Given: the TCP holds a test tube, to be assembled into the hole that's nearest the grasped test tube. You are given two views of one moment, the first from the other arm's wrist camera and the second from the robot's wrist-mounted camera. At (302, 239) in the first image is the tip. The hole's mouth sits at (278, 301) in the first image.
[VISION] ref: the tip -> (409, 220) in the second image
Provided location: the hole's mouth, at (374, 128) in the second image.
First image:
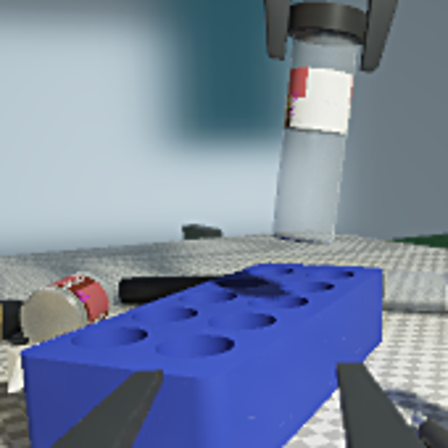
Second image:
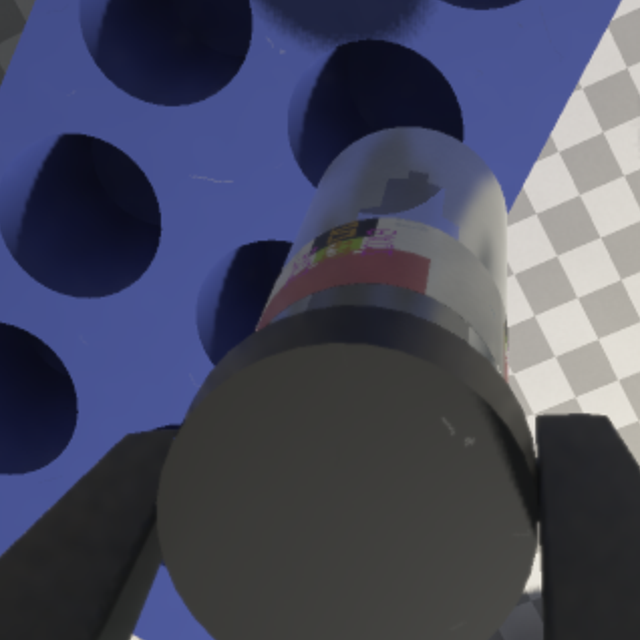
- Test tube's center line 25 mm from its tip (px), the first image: (308, 182)
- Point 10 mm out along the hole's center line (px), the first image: (277, 280)
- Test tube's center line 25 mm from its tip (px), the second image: (398, 274)
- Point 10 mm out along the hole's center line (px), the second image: (360, 143)
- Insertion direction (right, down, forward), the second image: [0.15, -0.28, 0.95]
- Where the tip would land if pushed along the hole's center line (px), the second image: (445, 168)
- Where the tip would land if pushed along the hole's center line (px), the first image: (303, 303)
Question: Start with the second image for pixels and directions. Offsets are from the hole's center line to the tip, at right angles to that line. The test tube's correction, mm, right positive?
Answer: -11 mm
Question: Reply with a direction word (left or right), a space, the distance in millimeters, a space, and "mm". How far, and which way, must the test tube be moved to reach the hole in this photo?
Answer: left 11 mm
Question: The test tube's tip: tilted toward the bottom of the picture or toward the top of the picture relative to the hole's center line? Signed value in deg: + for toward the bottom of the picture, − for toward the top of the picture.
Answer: 1
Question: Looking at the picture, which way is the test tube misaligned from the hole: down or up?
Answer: Down
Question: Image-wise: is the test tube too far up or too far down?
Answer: Too far down
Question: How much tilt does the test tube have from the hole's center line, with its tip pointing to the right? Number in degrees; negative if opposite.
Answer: -8
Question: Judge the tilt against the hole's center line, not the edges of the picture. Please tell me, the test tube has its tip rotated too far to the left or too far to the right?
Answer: Too far to the left.
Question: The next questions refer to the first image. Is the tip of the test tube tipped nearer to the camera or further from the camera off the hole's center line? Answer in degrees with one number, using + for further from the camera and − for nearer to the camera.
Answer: -1
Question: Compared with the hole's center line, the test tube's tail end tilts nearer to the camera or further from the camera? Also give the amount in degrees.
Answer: 1° further
